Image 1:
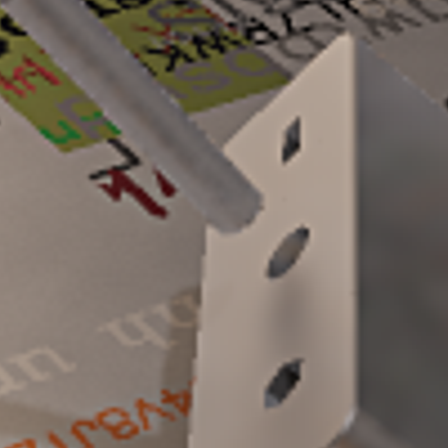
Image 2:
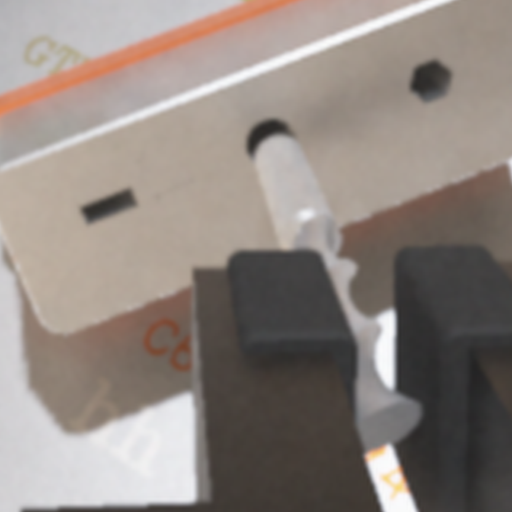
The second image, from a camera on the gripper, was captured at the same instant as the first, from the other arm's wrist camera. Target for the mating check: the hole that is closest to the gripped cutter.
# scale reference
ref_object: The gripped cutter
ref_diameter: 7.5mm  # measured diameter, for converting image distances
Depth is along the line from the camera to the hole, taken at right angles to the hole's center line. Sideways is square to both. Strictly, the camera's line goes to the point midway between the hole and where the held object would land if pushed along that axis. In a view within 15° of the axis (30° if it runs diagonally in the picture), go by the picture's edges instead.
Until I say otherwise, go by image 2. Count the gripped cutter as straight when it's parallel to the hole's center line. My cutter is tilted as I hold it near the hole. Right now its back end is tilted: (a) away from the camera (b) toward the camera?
b
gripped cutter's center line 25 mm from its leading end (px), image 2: (296, 202)
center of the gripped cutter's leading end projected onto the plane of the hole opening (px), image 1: (289, 251)
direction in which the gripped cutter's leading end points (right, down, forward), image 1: [0.64, 0.61, 0.46]
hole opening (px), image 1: (287, 253)
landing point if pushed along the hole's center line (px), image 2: (270, 141)
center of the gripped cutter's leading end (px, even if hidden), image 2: (279, 158)
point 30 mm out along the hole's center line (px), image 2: (309, 217)
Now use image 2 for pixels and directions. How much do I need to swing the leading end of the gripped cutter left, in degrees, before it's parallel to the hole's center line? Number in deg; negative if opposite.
+1.7
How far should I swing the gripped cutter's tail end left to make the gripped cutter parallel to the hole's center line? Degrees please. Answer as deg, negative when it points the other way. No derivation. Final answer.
-1.7
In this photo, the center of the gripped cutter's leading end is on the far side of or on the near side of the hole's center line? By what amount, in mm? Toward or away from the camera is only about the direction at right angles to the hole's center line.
near side, 0.4 mm
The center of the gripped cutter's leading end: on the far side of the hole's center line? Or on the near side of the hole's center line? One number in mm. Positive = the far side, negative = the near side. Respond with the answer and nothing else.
-0.4
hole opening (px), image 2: (271, 143)
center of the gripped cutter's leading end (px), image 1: (244, 217)
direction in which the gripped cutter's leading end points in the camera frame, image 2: [-0.07, -0.15, 0.99]
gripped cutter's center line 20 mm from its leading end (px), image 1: (141, 109)
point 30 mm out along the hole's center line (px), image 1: (109, 118)
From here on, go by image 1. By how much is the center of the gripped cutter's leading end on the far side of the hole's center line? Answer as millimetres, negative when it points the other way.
-0.1
